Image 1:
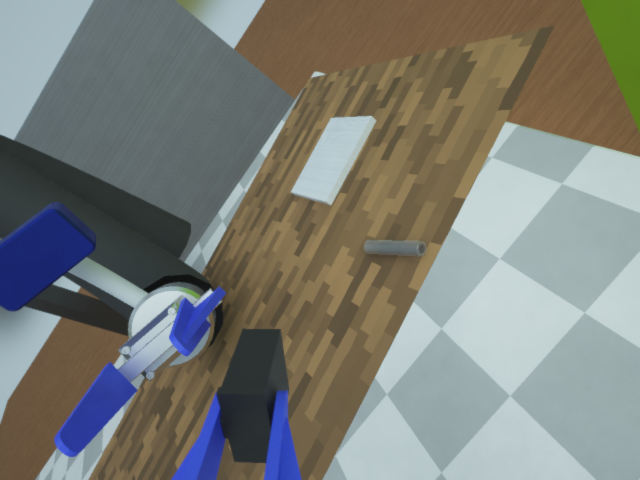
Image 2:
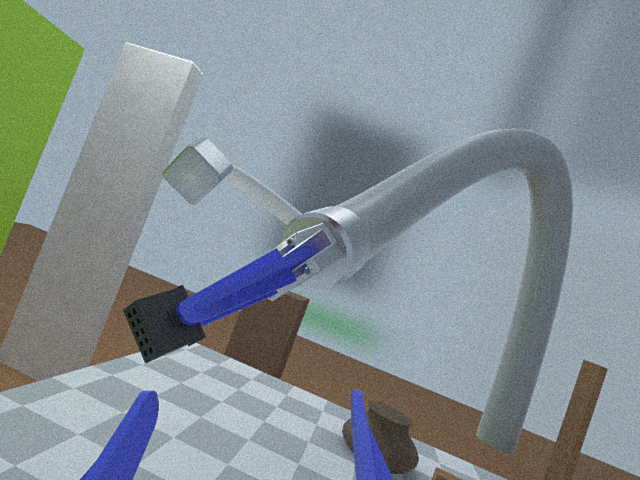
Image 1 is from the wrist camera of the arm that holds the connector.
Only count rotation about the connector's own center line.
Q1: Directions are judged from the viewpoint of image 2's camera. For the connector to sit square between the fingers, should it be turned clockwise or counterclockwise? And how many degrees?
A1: 4 degrees counterclockwise
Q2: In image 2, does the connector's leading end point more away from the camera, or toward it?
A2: Toward
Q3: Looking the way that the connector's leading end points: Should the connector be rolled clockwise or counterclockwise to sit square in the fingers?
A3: Clockwise
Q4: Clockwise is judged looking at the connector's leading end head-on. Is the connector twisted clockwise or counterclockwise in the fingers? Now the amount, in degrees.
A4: 4 degrees clockwise
